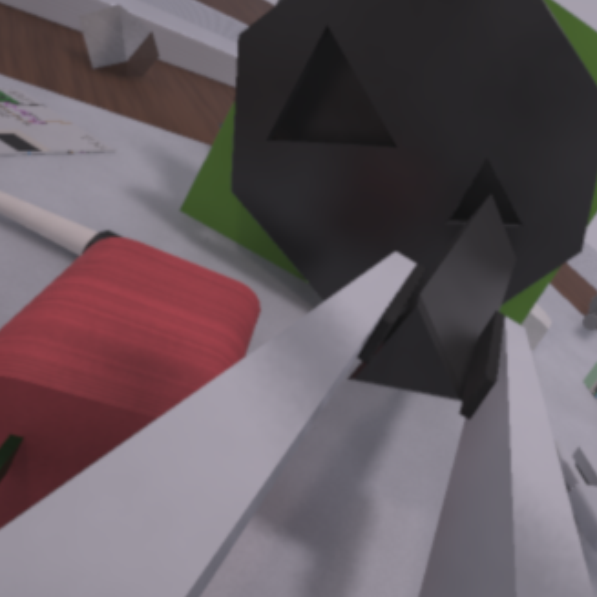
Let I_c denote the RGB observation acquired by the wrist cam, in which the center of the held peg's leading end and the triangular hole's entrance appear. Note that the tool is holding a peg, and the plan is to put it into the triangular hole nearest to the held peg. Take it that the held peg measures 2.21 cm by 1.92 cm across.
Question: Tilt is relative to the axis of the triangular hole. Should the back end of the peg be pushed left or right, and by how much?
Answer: Right, 5°
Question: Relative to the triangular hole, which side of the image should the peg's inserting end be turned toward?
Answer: Left
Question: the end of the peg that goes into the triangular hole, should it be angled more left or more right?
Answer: left
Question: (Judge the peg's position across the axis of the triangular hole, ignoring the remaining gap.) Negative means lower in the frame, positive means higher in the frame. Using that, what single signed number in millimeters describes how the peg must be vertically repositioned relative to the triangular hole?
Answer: +8.6 mm
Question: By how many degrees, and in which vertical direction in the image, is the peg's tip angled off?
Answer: 3° up
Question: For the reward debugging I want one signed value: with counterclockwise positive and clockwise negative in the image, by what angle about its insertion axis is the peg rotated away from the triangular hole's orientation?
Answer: -8°
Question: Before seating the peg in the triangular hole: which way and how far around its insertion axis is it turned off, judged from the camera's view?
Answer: clockwise 8°
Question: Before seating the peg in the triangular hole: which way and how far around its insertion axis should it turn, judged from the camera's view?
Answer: counterclockwise 8°
